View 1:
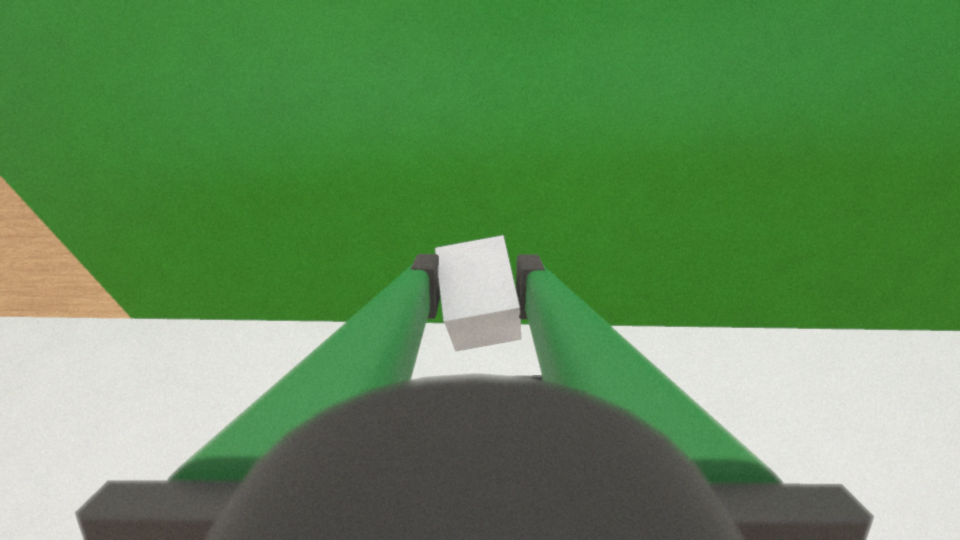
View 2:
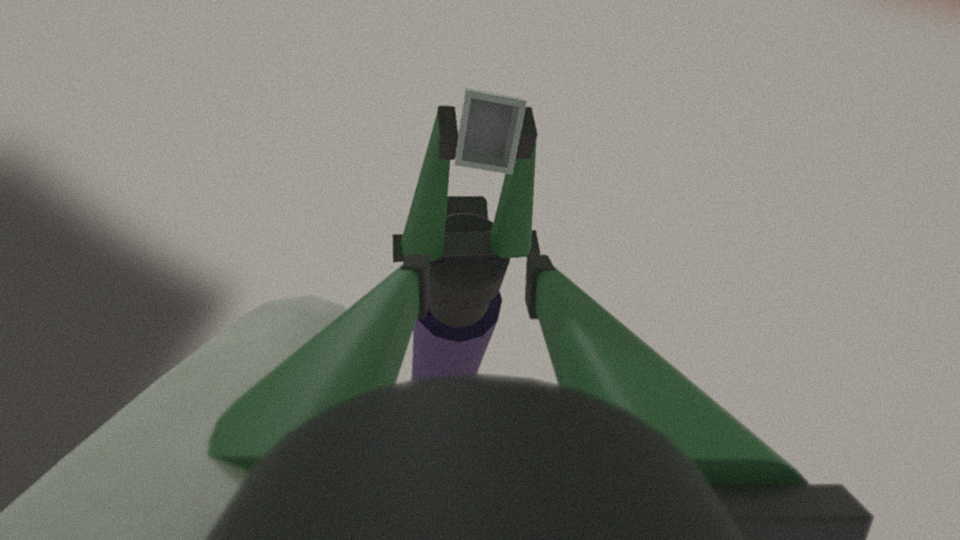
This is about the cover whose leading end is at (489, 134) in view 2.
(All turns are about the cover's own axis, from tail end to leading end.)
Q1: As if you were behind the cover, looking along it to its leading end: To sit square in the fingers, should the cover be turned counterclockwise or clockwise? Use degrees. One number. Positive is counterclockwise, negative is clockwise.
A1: -9

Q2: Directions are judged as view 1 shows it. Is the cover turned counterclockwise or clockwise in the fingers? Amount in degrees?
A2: Counterclockwise, 9 deg

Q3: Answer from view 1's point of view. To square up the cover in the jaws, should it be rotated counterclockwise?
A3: No

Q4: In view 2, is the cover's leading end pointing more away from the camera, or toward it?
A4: Toward
